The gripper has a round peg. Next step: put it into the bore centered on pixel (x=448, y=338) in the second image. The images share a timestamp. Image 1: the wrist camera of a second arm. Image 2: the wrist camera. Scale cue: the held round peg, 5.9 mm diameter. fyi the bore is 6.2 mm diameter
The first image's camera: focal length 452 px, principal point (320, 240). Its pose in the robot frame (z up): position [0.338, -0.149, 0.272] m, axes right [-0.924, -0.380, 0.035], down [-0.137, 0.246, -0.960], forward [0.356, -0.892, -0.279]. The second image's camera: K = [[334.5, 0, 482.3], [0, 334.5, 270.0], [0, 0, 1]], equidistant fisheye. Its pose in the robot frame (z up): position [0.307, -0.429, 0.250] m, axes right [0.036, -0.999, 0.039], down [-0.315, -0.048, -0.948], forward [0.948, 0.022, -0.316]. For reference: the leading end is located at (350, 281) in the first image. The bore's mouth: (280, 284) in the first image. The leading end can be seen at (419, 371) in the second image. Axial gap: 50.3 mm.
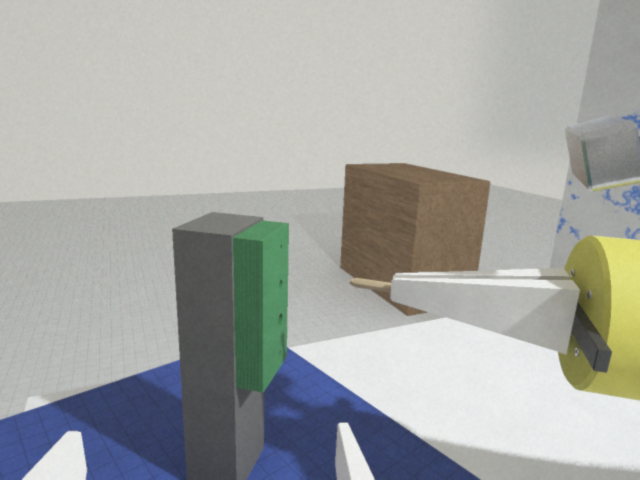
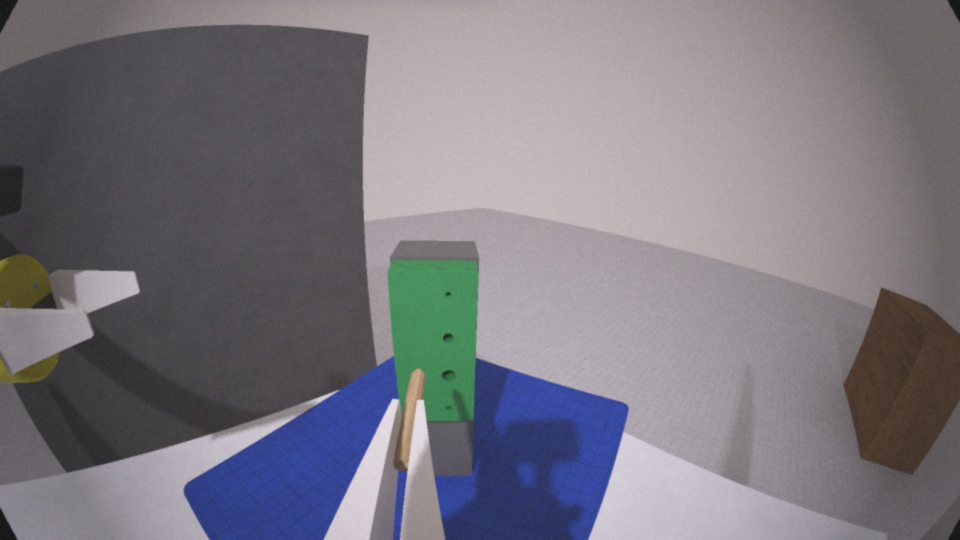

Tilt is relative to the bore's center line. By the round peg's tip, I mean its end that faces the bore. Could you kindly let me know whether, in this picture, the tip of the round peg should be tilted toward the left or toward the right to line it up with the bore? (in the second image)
The tip should be tilted toward the left.

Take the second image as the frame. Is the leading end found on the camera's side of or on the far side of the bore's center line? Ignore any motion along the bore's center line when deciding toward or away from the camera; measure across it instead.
Camera's side

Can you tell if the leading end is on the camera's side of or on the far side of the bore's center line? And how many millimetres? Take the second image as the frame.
Camera's side, 12.0 mm

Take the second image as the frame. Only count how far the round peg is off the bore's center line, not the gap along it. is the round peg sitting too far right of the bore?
no

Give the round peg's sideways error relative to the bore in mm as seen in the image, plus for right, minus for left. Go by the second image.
-12.9 mm
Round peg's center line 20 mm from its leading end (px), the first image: (381, 286)
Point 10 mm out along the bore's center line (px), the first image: (294, 286)
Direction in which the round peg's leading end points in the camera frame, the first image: [-0.95, -0.12, 0.28]
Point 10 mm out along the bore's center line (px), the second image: (448, 347)
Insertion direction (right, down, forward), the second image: [-0.09, -0.32, 0.94]
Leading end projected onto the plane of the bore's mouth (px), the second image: (426, 317)
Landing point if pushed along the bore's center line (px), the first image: (274, 271)
